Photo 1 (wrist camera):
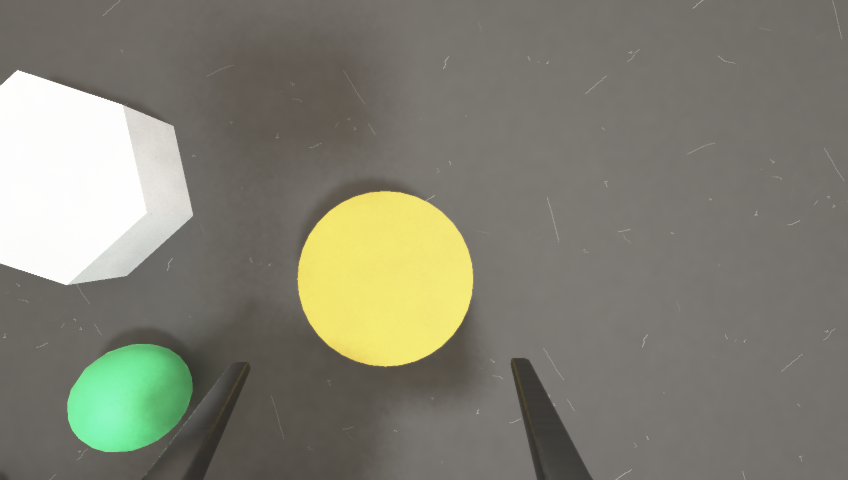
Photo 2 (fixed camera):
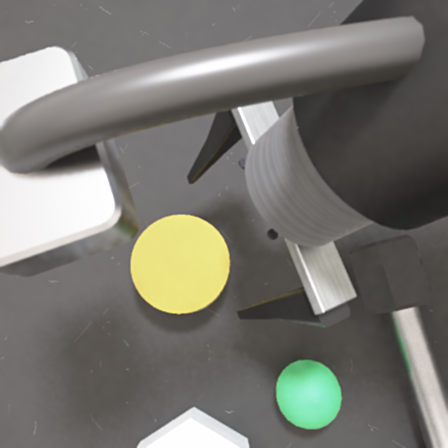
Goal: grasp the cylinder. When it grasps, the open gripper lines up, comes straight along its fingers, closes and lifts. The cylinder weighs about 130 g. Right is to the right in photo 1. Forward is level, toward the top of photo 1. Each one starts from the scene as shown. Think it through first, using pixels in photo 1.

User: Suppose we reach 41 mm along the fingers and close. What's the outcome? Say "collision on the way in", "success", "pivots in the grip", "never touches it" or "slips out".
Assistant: Open fingertips: (286, 286) and (491, 283)
Their height above the table: 27 mm
Way in: clear.
The fingers overlap it by 17 mm from their tips.
Width at the pads: 65 mm
Once gripped, the pads press on it about 5° from head-on.
Weight: about 130 g
Center of mass: (390, 273)
The pads can hold that.
Answer: success

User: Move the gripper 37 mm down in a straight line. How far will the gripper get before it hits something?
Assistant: Path of the gripper's tip: (380, 363) to (390, 333)
Height above the table: 62 mm to 25 mm
Nothing is in the way.
Answer: All the way

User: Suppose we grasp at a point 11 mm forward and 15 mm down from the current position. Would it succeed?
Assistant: Open fingertips: (268, 321) and (502, 318)
Their height above the table: 47 mm
Way in: clear.
Between the pads: nothing. They close 7 mm short of it.
Answer: No
